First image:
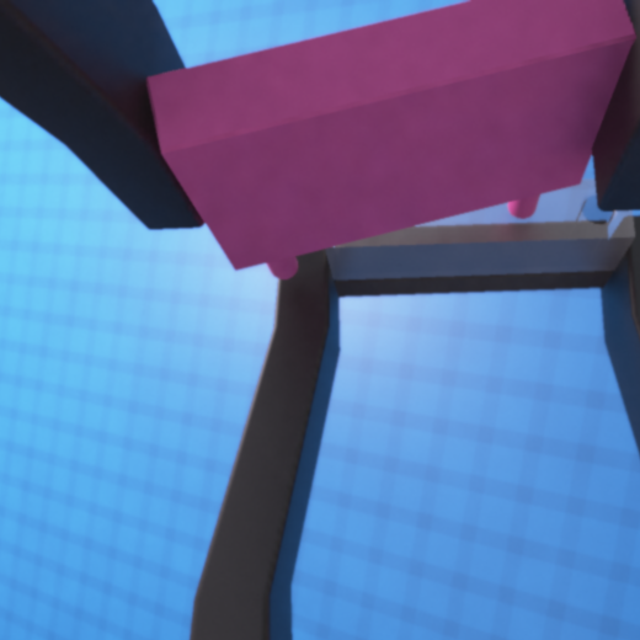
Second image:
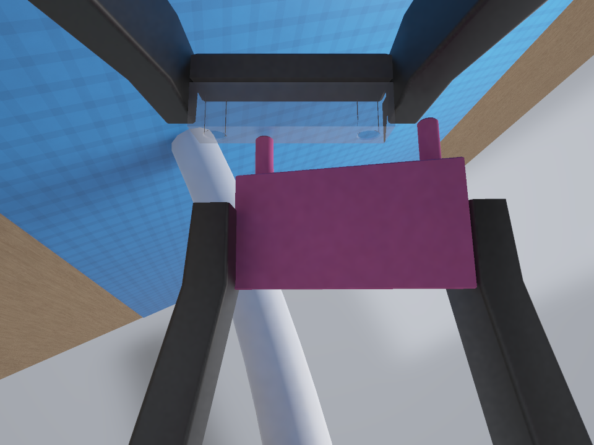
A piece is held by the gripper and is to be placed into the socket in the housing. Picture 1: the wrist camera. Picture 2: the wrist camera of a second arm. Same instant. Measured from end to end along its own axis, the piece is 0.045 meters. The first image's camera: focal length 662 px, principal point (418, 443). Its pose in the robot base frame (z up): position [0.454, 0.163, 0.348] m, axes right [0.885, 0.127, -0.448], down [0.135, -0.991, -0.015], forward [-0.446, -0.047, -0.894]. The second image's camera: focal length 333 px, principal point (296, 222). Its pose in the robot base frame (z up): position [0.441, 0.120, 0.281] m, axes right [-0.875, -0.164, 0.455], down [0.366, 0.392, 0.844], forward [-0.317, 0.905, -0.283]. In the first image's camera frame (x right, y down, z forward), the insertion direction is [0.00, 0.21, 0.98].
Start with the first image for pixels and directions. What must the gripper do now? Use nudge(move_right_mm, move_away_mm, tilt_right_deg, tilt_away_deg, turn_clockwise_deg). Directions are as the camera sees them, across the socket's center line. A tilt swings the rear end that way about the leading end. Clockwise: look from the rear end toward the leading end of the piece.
nudge(14.1, 6.6, 1, 1, 13)

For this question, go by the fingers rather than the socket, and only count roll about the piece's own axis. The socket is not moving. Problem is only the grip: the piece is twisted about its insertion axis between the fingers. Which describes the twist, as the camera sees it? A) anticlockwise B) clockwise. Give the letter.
A

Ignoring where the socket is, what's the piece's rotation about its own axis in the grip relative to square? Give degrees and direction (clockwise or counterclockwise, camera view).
13° counterclockwise

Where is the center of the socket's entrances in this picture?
(478, 212)

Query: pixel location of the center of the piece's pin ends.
(403, 237)

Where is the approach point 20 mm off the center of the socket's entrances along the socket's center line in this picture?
(489, 145)

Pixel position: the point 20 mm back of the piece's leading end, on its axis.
(399, 175)

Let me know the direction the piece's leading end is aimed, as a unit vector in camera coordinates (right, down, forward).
[0.01, 0.20, 0.98]

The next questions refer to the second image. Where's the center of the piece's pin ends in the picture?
(341, 130)

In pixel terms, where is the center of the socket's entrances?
(291, 135)

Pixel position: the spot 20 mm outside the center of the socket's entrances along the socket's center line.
(291, 199)

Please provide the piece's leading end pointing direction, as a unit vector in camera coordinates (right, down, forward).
[-0.01, -0.99, 0.16]

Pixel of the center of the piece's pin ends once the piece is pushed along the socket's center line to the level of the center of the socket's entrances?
(341, 128)

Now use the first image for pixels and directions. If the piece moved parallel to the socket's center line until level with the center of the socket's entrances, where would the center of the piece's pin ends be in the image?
(403, 238)

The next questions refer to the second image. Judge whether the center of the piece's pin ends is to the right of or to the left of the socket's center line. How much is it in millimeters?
right, 14.9 mm

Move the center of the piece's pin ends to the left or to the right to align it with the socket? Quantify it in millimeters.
left, 14.9 mm
